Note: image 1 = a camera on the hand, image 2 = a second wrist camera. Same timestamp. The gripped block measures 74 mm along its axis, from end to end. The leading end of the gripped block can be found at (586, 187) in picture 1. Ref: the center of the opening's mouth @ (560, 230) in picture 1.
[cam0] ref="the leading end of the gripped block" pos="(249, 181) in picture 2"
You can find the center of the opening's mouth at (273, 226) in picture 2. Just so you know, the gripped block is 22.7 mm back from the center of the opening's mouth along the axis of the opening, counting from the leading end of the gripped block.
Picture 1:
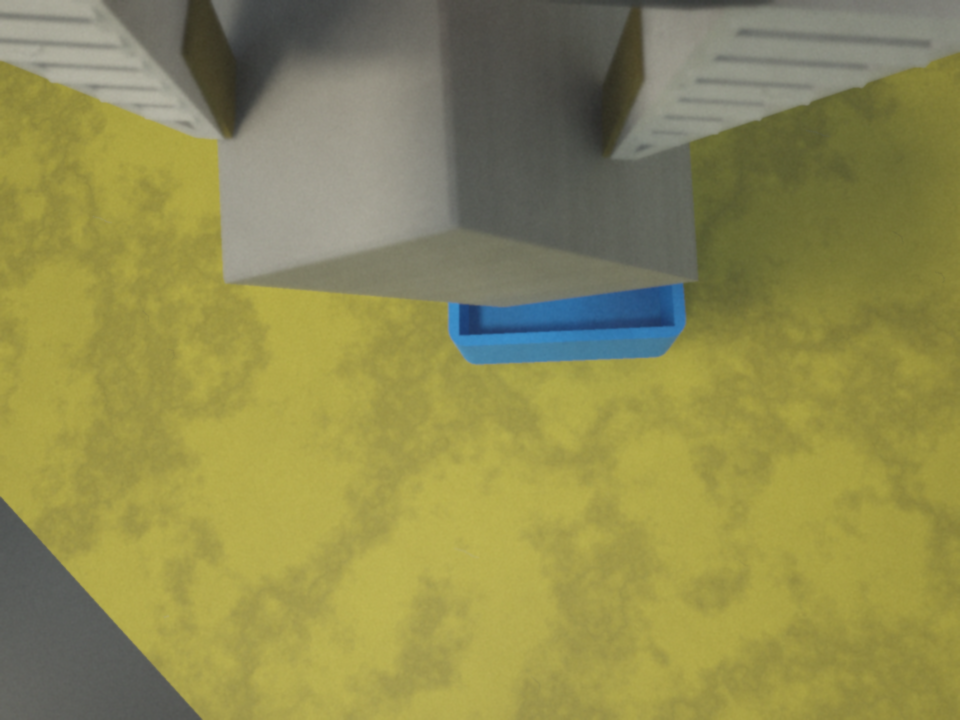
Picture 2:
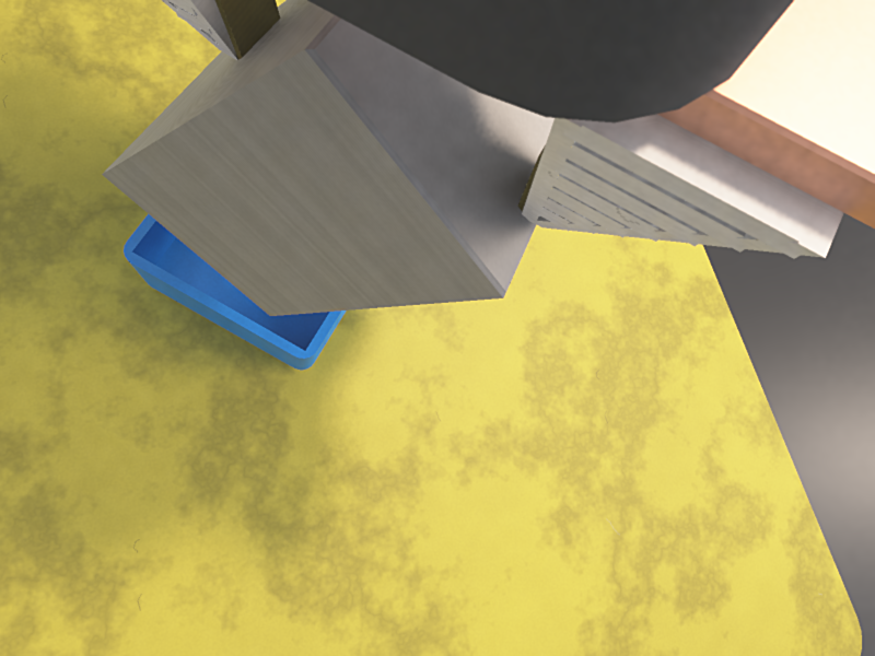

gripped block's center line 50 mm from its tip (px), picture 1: (432, 129)
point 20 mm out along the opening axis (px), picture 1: (560, 195)
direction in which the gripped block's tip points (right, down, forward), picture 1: [0.62, -0.01, 0.79]
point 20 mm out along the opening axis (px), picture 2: (270, 197)
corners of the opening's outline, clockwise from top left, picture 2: (242, 108), (397, 203), (305, 351), (131, 251)
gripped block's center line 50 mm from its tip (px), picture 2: (384, 129)
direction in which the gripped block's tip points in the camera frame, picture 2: [-0.73, 0.03, 0.68]
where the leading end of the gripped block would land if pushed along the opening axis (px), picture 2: (255, 216)
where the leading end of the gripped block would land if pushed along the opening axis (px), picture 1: (583, 227)

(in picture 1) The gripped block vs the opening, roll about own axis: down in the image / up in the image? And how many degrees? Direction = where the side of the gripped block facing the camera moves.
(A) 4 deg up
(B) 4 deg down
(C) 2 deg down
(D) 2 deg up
C

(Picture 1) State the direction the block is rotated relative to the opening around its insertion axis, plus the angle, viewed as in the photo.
clockwise, 2°

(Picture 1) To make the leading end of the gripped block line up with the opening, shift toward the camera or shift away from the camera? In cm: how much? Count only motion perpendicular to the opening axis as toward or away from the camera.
toward, 0.07 cm

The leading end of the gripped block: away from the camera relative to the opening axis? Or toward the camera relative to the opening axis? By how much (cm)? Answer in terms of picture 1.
away, 0.07 cm

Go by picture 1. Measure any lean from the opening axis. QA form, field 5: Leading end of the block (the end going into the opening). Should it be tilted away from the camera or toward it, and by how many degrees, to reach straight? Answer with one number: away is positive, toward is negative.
-14°

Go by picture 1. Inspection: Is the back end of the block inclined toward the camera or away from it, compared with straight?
The back end is inclined 14° toward the camera.

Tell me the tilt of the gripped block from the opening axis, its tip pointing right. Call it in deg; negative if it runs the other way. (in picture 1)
31

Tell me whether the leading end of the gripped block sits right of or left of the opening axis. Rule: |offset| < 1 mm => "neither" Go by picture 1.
right

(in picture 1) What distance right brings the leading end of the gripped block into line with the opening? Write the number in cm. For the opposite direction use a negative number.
-0.55
